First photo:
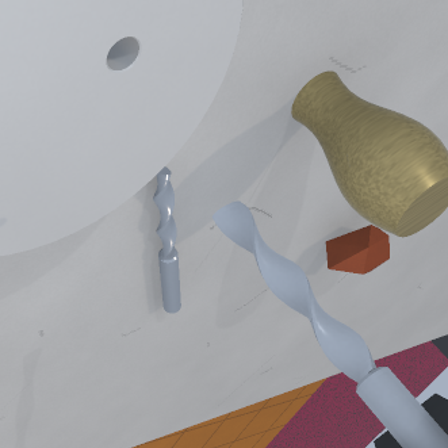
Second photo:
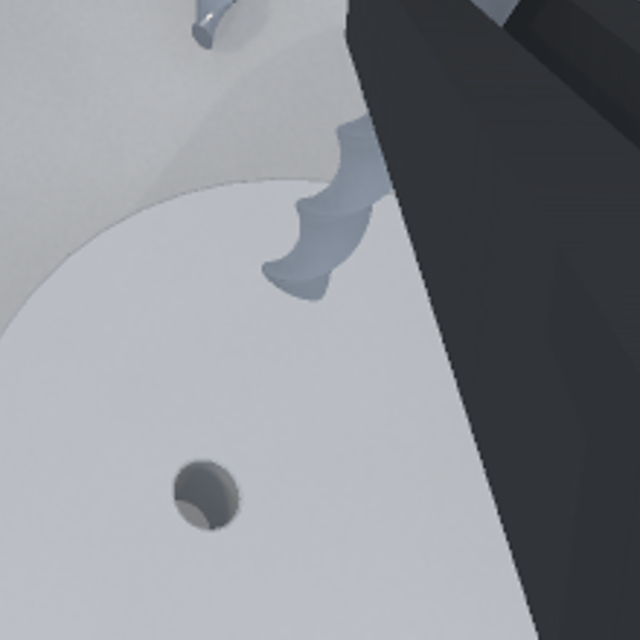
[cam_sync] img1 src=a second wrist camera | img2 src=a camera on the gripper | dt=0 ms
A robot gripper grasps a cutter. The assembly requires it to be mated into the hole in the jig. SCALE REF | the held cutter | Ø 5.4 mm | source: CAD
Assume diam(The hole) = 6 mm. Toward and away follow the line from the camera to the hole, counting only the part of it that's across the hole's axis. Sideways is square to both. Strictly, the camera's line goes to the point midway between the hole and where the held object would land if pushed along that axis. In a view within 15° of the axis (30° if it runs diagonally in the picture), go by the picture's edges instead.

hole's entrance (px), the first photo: [124, 55]
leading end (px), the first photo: [226, 209]
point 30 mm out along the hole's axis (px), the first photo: [232, 177]
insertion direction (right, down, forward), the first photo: [-0.52, -0.73, 0.44]
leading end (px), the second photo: [292, 280]
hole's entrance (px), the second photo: [207, 493]
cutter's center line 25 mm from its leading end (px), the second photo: [366, 157]
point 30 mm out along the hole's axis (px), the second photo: [272, 398]
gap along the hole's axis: 28 mm
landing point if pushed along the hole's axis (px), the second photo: [232, 381]
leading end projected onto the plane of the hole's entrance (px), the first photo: [134, 102]
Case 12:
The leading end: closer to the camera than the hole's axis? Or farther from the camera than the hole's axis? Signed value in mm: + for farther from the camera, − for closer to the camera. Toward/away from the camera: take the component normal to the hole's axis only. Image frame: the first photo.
10
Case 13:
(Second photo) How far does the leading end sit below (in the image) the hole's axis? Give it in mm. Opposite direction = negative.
-10
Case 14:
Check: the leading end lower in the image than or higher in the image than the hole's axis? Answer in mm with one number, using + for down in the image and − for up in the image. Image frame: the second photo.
-10
